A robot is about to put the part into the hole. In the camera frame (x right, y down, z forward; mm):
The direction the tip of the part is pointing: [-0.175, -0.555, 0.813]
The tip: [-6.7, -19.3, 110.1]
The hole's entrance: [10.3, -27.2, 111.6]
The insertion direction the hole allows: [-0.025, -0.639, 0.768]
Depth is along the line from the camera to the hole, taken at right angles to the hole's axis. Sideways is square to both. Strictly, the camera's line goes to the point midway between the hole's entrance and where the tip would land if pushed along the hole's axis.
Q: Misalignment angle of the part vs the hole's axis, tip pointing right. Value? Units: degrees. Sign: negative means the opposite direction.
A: -9
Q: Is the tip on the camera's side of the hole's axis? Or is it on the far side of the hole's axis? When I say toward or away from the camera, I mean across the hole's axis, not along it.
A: Far side
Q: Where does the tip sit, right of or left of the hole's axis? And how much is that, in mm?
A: Left, 17.5 mm
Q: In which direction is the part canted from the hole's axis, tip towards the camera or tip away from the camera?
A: Away
